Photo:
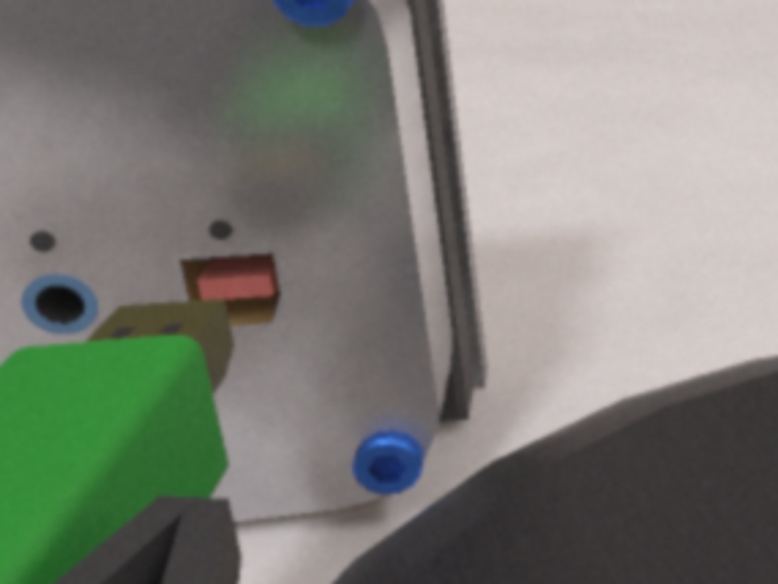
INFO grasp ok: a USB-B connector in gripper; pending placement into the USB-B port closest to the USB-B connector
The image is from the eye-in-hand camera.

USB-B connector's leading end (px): (182, 339)
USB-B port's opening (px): (233, 291)
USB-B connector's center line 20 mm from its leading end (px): (79, 469)
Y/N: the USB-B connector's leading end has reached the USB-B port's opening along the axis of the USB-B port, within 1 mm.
no
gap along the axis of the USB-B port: 16.6 mm
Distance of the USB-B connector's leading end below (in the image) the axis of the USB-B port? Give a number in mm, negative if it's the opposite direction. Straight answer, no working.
-2.9
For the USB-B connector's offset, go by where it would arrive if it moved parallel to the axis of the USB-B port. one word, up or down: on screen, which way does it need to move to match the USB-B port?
down
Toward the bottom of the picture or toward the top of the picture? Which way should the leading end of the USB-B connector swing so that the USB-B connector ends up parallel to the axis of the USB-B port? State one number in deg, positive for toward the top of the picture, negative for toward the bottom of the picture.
0.0
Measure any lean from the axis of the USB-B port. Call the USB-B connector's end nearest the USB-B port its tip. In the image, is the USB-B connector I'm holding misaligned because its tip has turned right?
Yes
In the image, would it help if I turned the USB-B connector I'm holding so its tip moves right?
No
